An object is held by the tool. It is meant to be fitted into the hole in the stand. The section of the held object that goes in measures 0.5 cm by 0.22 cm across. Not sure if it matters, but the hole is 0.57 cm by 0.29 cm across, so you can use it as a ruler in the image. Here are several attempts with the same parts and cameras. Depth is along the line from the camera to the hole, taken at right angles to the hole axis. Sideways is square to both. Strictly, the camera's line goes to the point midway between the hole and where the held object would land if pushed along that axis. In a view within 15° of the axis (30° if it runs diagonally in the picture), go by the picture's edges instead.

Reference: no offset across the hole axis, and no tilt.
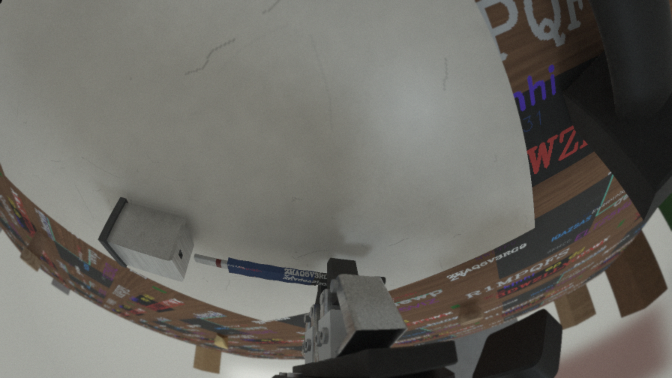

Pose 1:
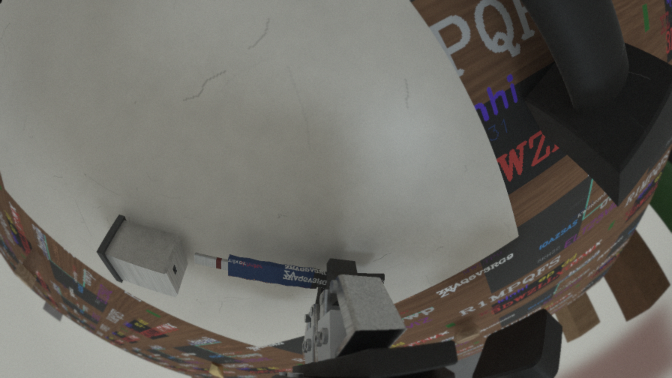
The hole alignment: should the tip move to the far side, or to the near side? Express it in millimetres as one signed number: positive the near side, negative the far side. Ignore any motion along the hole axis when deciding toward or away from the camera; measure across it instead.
-6
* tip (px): [195, 257]
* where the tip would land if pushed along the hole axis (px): [173, 252]
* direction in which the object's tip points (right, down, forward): [-0.95, -0.18, -0.24]

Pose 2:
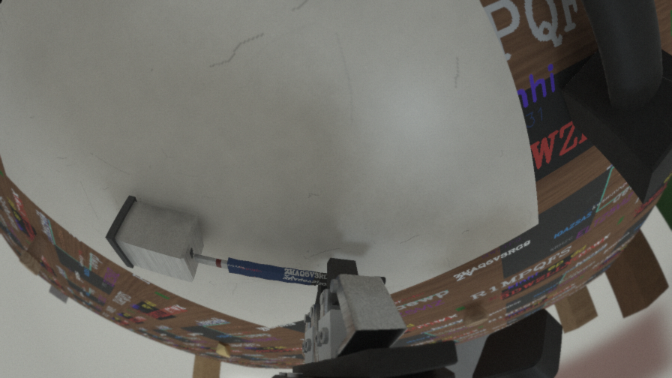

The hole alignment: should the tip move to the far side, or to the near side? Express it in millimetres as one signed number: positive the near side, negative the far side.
+1
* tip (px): [195, 257]
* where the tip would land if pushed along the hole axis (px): [192, 257]
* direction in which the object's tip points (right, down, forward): [-0.95, -0.18, -0.24]

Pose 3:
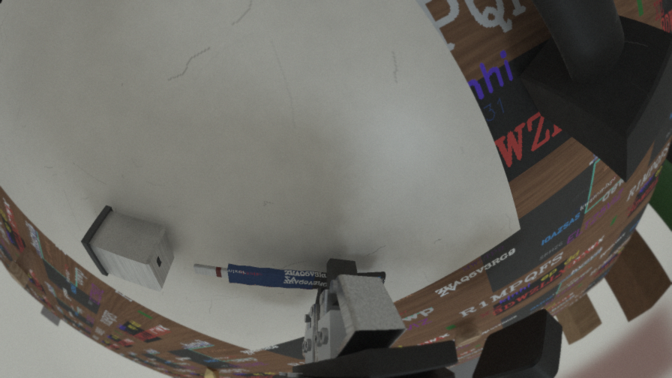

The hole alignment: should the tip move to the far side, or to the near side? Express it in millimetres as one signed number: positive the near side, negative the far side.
+1
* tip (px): [194, 268]
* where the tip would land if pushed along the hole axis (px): [160, 259]
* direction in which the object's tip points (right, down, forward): [-0.96, -0.12, -0.26]

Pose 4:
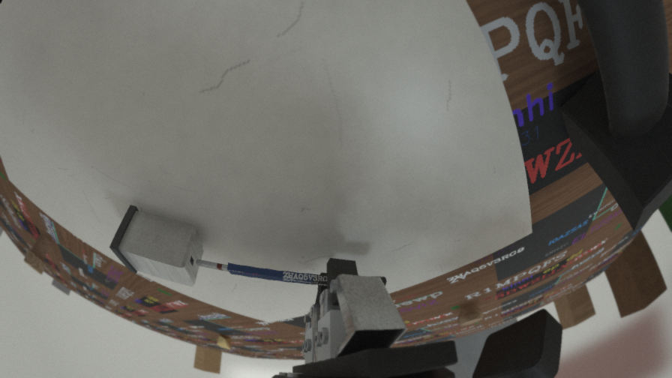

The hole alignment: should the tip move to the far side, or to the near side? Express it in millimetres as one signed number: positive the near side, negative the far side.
0
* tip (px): [197, 262]
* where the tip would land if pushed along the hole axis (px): [191, 261]
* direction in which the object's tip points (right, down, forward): [-0.97, -0.14, -0.19]

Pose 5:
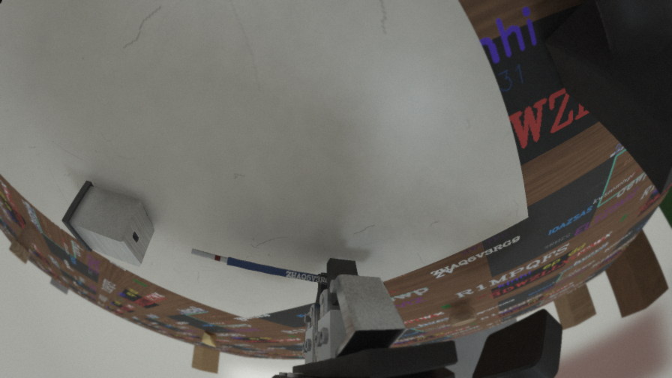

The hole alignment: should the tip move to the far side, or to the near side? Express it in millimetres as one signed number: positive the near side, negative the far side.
+1
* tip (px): [192, 251]
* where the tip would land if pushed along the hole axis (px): [137, 236]
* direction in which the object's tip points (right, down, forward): [-0.92, -0.25, -0.32]
